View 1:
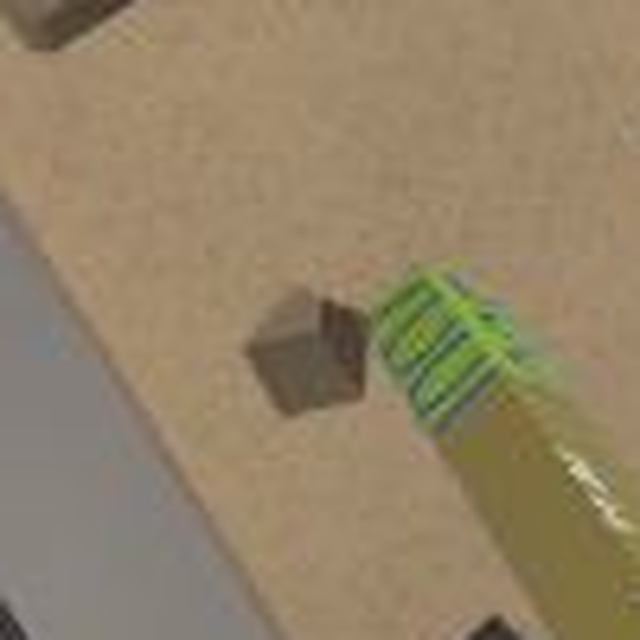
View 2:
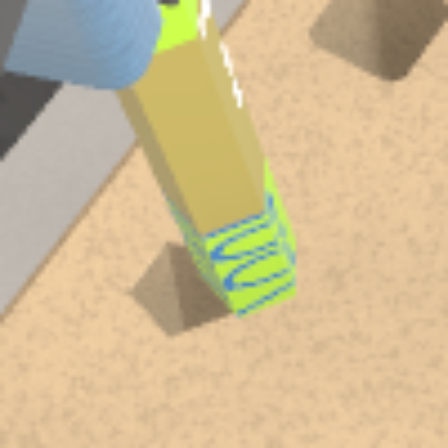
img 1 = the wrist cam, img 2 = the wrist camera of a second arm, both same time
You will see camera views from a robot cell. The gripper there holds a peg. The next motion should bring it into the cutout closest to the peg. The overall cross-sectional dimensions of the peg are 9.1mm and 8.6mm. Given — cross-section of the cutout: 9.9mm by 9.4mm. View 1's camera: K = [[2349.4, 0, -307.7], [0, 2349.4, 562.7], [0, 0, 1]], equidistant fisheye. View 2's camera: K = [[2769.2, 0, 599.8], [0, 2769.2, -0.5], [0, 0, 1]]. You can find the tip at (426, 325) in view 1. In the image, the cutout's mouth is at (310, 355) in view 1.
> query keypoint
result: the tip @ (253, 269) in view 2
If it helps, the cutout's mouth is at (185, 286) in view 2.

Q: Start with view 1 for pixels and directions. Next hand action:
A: Tilt the peg's tail end 4° to the left and 7° toward the top of the picture, pivoting on its tip. Shift the peg 6.2 mm to the left and 5.1 mm toward the bottom of the picture. Then slide it straight in.

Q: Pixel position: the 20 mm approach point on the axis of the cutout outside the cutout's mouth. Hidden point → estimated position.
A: (355, 434)

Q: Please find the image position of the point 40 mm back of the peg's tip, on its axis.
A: (610, 592)

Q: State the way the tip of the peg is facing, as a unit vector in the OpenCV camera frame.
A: [0.03, -0.44, 0.90]

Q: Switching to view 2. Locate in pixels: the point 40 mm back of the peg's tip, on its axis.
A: (175, 84)

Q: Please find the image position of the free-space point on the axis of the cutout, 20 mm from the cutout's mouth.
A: (164, 182)

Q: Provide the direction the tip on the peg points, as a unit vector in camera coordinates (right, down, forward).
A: [0.04, 0.44, 0.89]

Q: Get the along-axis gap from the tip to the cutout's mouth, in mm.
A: 10.2 mm

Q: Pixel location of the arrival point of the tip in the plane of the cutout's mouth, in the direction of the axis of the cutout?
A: (260, 320)

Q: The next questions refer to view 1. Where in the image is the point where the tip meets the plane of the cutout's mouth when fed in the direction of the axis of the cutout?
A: (399, 291)
